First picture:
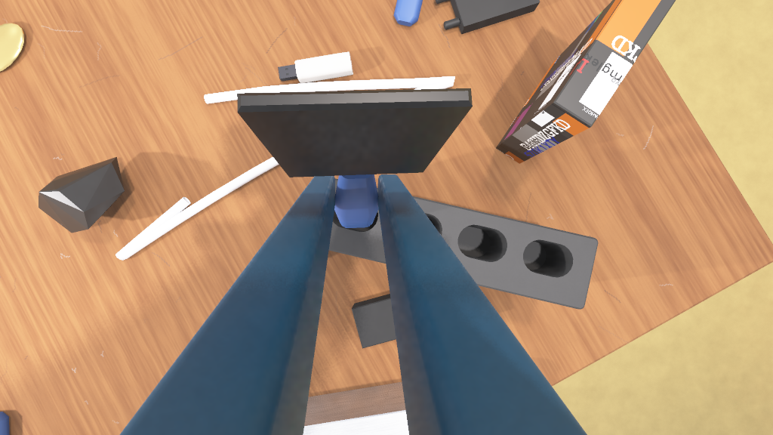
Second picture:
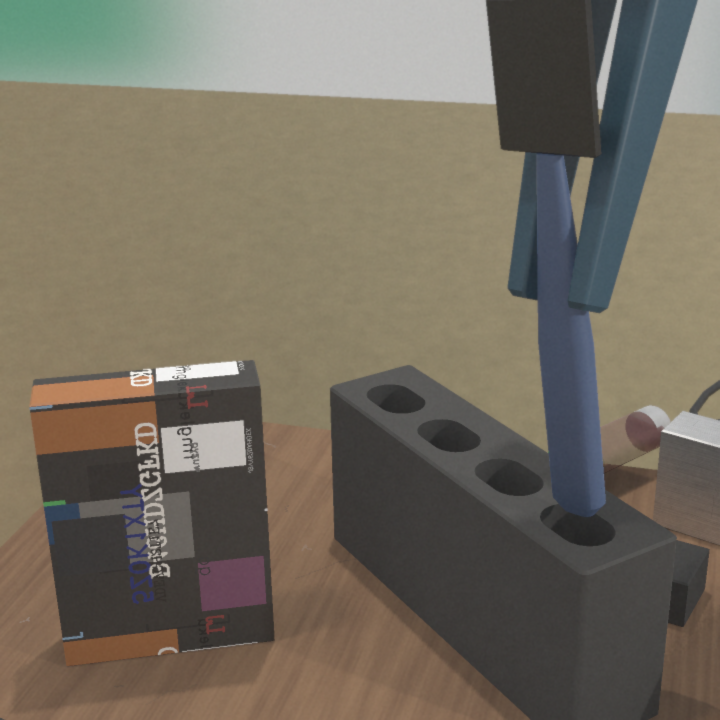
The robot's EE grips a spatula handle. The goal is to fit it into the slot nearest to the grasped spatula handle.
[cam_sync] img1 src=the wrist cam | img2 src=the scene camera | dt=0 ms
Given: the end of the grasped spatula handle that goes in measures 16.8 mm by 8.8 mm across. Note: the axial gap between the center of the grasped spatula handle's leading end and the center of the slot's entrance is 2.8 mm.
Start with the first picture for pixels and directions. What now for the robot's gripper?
Tilt the spatula handle's back end 5.5° to the left and 4.8° toward the bottom of the picture, pivoting on its leading end. Roll it 15.9° clockwise, as seen from its back end. Shift the spatula handle 3.2 mm toward the top of the picture. Then push it straight in.
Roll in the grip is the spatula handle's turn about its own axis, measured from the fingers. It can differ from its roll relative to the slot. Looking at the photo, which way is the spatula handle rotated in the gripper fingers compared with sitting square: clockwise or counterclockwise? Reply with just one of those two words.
counterclockwise
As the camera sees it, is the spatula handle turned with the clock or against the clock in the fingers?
against
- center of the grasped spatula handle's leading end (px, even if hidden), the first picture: [356, 219]
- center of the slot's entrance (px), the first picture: [353, 213]
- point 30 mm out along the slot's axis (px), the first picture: [346, 211]
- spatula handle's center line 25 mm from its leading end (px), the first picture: [356, 213]
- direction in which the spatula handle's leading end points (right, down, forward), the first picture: [-0.06, 0.12, 0.99]
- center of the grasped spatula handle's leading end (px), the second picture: [579, 509]
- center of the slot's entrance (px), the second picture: [577, 524]
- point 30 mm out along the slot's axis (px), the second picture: [583, 434]
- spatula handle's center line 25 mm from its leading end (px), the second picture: [573, 435]
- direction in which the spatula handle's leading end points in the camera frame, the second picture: [0.14, 0.90, 0.40]
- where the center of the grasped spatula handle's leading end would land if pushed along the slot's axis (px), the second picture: [579, 518]
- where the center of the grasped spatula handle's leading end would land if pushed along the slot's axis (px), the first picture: [357, 219]
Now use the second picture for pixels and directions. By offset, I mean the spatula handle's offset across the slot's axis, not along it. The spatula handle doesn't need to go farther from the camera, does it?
No, it doesn't.
